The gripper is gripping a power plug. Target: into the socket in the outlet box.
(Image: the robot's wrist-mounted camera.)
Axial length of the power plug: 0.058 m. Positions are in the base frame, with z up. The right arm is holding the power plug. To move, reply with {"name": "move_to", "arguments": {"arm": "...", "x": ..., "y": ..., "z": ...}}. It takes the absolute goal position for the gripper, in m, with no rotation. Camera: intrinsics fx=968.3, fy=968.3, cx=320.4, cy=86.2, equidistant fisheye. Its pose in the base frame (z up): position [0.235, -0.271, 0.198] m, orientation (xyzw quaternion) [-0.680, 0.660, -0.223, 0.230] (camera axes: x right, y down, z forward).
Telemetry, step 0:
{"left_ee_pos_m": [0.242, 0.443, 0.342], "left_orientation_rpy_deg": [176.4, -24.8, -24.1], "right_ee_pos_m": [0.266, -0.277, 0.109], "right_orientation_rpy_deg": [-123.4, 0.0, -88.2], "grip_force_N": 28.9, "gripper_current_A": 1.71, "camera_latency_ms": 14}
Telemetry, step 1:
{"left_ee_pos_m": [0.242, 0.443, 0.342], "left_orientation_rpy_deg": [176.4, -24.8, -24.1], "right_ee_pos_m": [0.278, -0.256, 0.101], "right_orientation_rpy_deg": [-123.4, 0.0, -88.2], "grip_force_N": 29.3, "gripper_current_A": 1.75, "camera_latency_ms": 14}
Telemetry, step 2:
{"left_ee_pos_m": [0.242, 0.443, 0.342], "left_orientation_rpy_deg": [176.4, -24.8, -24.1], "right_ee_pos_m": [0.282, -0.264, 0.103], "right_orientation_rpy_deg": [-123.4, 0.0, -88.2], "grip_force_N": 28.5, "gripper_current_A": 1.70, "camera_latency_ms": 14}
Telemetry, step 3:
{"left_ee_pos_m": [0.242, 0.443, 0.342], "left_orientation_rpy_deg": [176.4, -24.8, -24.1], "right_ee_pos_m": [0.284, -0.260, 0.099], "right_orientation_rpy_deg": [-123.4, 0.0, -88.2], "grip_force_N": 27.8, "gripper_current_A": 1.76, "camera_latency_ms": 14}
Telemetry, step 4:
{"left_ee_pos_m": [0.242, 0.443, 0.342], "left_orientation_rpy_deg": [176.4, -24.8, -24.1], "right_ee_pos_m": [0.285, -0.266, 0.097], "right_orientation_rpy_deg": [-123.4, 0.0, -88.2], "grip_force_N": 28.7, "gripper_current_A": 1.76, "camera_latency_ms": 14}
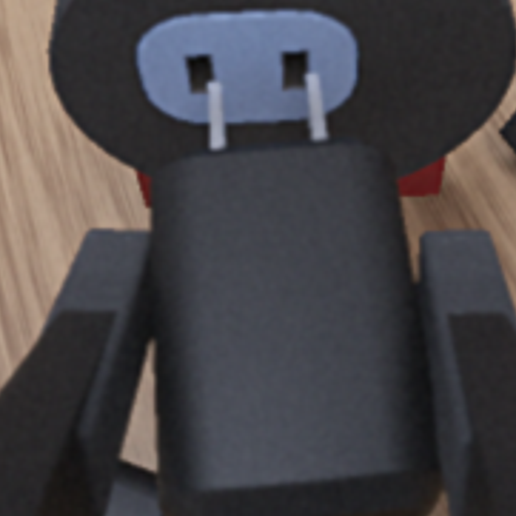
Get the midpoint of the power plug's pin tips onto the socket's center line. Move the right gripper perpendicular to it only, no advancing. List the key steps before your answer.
Now at [0.285, -0.266, 0.097]
Move by [0.000, 0.002, 0.000]
x: 0.285 + 0.000 = 0.285
y: -0.266 + 0.002 = -0.264
z: 0.097 + 0.000 = 0.097
Answer: {"name": "move_to", "arguments": {"arm": "right", "x": 0.285, "y": -0.264, "z": 0.097}}
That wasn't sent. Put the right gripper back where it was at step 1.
{"name": "move_to", "arguments": {"arm": "right", "x": 0.278, "y": -0.256, "z": 0.101}}
